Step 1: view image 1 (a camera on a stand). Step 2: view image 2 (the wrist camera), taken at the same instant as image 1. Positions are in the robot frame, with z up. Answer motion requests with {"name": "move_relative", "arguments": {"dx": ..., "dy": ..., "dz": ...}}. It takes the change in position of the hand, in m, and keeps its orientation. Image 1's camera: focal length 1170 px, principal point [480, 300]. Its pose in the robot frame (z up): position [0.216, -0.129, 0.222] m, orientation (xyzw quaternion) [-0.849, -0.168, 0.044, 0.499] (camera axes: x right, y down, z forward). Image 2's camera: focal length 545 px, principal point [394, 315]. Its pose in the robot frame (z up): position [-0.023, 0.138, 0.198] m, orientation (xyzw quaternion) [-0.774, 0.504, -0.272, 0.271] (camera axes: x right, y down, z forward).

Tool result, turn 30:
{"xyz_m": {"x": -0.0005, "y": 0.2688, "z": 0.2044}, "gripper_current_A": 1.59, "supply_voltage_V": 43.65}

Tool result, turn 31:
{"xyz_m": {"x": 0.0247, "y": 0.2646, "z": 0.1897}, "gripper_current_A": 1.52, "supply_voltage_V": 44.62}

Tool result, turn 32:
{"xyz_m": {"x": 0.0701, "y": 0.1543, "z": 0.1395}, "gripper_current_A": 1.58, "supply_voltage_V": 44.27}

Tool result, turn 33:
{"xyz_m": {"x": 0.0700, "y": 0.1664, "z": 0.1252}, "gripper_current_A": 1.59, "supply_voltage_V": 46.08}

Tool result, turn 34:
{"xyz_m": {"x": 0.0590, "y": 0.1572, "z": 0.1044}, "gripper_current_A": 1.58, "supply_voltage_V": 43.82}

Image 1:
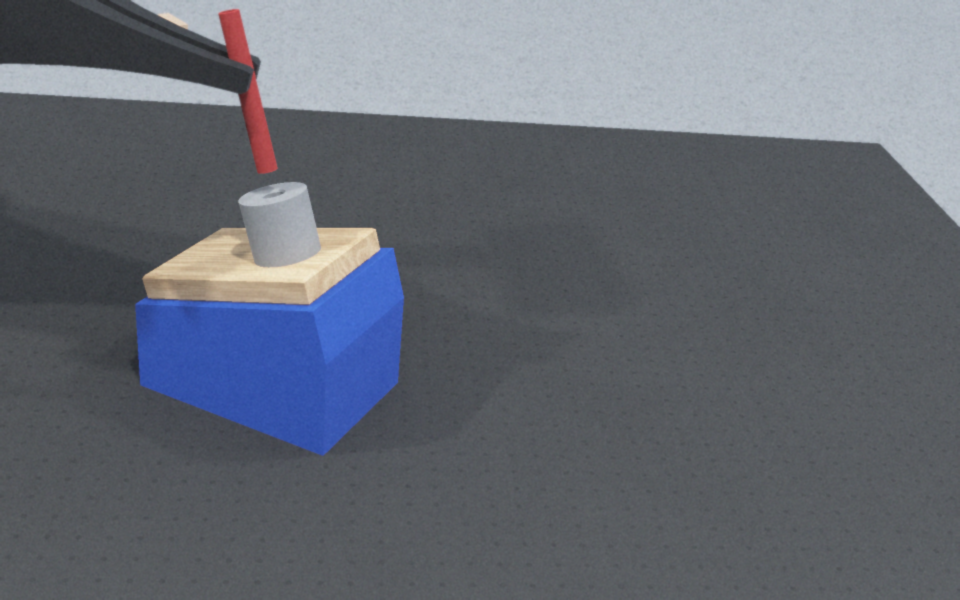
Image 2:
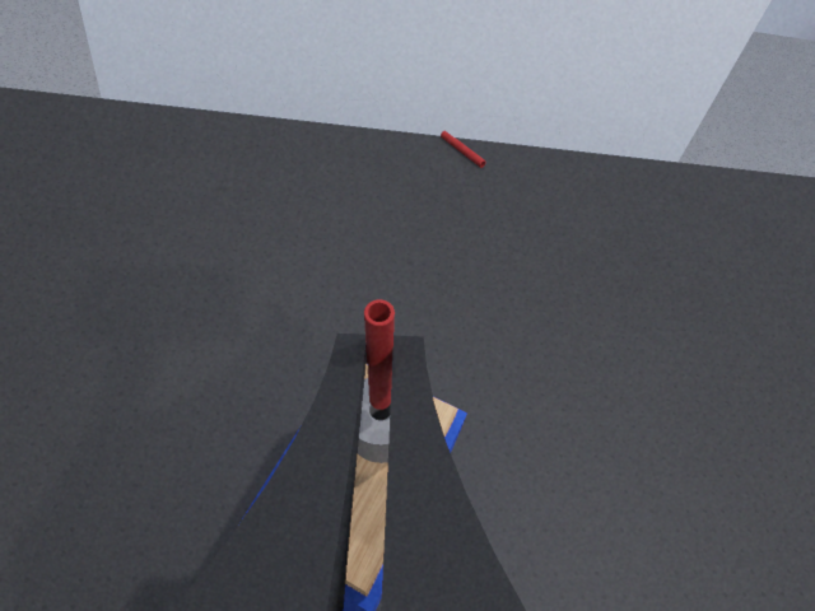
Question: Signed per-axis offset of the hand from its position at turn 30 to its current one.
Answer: {"x": 0.0595, "y": -0.1116, "z": -0.1000}
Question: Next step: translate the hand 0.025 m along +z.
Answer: {"name": "move_relative", "arguments": {"dx": 0.0000, "dy": 0.0000, "dz": 0.0250}}
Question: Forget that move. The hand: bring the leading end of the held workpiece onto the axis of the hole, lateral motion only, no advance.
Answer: {"name": "move_relative", "arguments": {"dx": -0.0002, "dy": -0.0001, "dz": 0.0000}}
